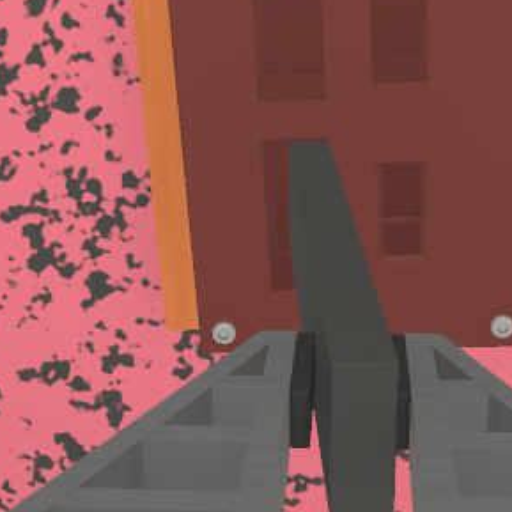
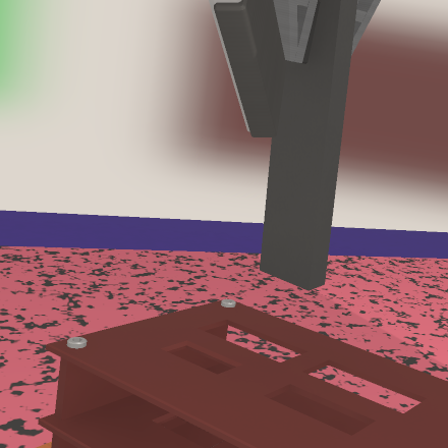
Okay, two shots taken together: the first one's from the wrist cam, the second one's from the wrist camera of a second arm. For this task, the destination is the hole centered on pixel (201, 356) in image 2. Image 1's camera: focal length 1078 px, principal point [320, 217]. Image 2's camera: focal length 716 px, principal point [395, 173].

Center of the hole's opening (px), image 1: [401, 213]
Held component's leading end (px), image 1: [308, 193]
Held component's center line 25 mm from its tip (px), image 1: [319, 243]
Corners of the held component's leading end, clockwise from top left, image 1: [288, 142], [328, 141], [328, 241], [289, 242]
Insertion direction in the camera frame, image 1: [0.03, -0.38, 0.92]
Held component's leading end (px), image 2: [291, 277]
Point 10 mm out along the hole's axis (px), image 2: [205, 323]
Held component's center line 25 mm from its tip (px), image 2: [300, 195]
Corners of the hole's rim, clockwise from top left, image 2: [166, 348], [187, 342], [237, 364], [217, 371]
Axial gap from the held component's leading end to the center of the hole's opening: 24.5 mm
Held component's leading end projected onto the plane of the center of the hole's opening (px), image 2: [280, 357]
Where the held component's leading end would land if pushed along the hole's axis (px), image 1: [313, 149]
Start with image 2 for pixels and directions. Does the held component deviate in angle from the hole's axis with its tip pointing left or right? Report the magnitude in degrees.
2° right
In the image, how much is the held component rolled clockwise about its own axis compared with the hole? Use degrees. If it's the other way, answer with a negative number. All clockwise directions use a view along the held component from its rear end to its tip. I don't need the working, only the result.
3
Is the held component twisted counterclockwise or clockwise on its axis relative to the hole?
Clockwise
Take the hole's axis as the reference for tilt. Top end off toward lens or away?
toward
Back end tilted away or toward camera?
toward
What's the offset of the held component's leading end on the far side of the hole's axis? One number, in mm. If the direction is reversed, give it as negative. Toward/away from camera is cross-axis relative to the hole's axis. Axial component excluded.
4.4
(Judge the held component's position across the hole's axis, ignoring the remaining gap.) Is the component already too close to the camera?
No
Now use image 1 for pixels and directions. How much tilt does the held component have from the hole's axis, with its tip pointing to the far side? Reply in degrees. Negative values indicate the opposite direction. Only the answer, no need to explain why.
2
